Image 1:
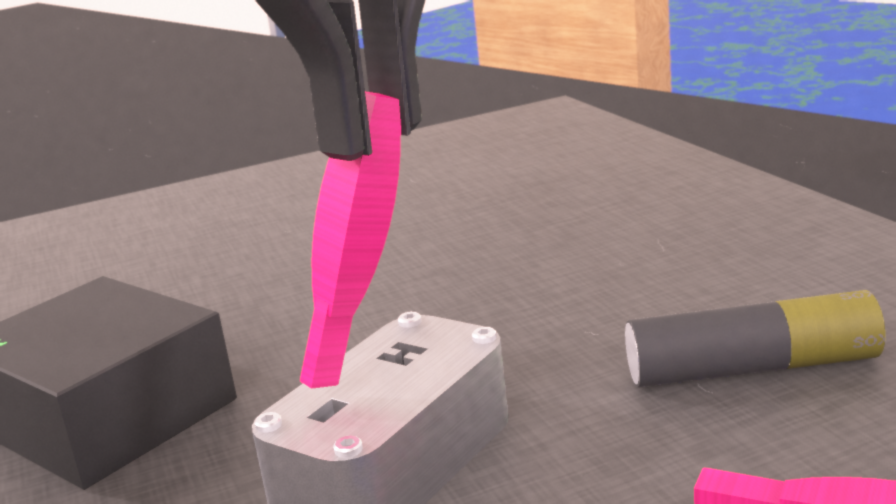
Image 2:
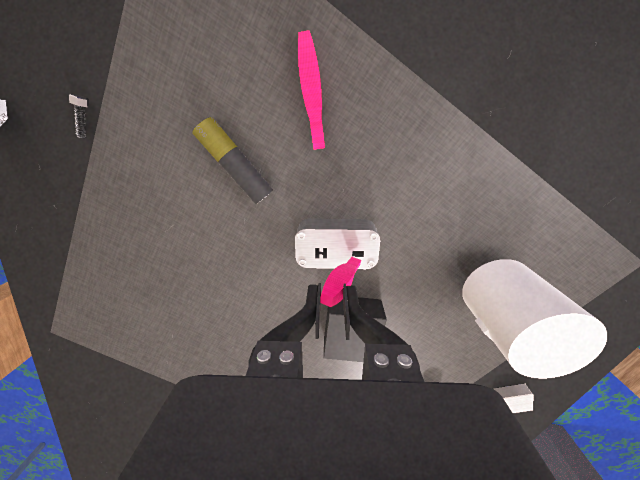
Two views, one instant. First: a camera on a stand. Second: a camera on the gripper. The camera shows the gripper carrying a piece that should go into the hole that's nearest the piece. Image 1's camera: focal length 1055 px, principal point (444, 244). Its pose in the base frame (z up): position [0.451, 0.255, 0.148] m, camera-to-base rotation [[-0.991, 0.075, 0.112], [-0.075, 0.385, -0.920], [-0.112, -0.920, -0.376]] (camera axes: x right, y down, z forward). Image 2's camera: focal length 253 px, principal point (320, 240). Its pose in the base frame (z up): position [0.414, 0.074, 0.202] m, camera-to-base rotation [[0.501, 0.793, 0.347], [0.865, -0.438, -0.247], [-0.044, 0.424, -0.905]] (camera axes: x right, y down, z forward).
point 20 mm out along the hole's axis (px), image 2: (360, 267)
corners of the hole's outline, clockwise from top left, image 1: (306, 417), (331, 398), (348, 403), (323, 422)
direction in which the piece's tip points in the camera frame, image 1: [-0.22, 0.95, 0.21]
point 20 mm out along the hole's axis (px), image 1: (314, 333)
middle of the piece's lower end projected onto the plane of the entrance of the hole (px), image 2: (355, 257)
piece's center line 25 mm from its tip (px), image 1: (339, 282)
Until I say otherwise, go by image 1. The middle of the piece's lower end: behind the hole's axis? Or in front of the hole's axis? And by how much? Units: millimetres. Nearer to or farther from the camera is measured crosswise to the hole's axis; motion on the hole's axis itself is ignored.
3.6 mm behind
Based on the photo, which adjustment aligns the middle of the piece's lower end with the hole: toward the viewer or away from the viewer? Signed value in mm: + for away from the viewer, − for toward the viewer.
-3.6
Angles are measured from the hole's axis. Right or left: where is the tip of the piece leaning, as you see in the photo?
left
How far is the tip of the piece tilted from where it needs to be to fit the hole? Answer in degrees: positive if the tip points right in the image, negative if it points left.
-20°
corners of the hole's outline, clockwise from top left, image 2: (352, 250), (364, 251), (363, 256), (352, 256)
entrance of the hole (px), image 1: (327, 410)
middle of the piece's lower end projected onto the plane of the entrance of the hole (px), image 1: (322, 403)
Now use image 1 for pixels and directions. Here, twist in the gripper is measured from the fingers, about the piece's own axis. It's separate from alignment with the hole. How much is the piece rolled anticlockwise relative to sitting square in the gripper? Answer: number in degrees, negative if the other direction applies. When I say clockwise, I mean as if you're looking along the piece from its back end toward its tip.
-13
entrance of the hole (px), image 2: (358, 253)
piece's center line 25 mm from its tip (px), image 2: (347, 271)
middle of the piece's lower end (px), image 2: (356, 260)
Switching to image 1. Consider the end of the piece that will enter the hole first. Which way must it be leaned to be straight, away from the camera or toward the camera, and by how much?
Away from the camera, 6°
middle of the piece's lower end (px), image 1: (319, 383)
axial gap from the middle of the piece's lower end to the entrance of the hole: 5.3 mm
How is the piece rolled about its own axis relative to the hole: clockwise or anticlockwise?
clockwise
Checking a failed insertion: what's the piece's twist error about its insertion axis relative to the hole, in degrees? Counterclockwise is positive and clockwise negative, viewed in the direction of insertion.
-11°
